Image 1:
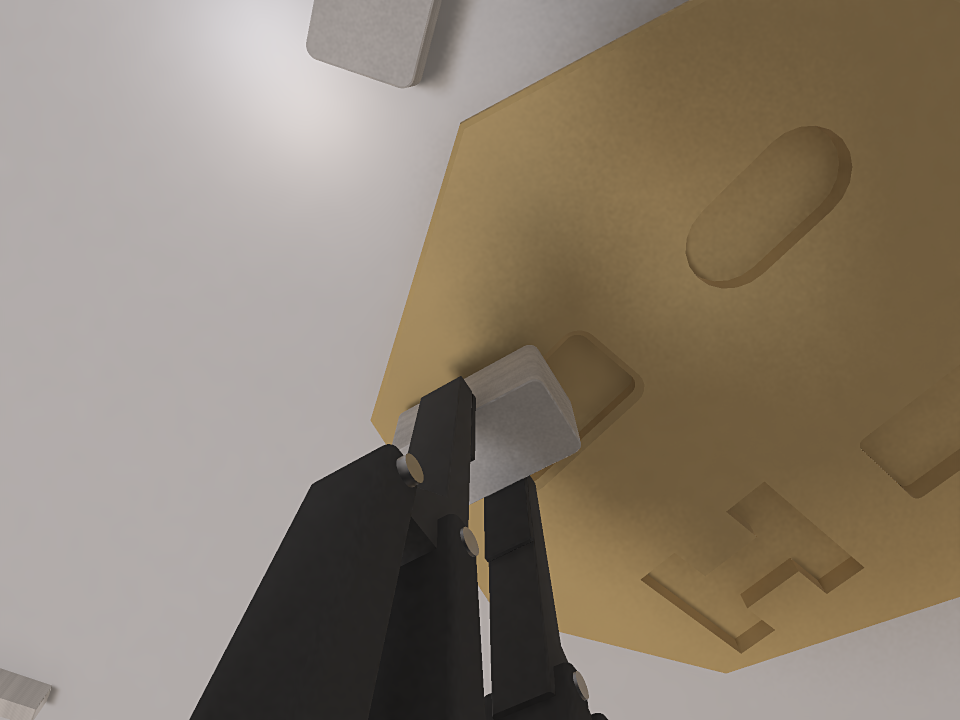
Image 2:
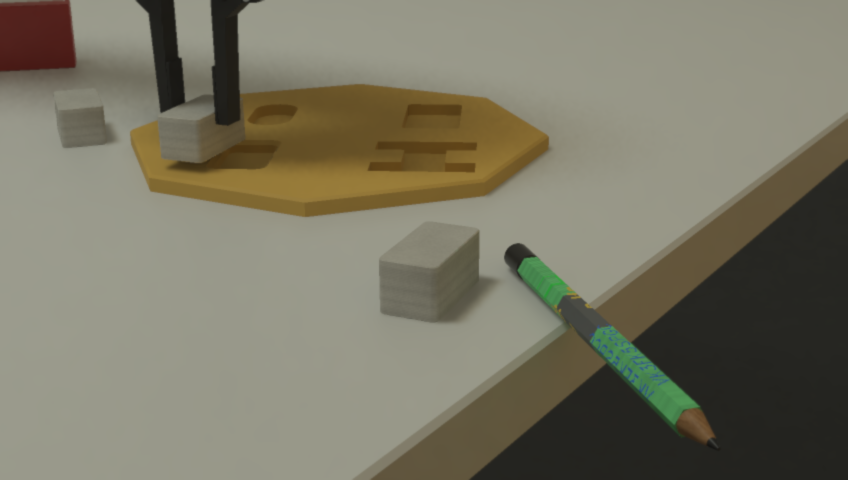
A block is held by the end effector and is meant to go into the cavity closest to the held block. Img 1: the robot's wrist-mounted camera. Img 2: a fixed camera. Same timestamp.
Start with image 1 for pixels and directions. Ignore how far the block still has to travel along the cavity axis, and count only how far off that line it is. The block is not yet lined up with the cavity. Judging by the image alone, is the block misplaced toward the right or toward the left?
Toward the left
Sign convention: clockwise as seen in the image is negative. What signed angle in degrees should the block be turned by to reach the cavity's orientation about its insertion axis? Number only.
18
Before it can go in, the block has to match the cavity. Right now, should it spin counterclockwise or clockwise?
counterclockwise
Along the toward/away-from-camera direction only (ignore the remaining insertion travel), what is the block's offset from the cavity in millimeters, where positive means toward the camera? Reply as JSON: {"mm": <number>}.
{"mm": 6.5}
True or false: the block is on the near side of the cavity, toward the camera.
True
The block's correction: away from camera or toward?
Away from the camera.
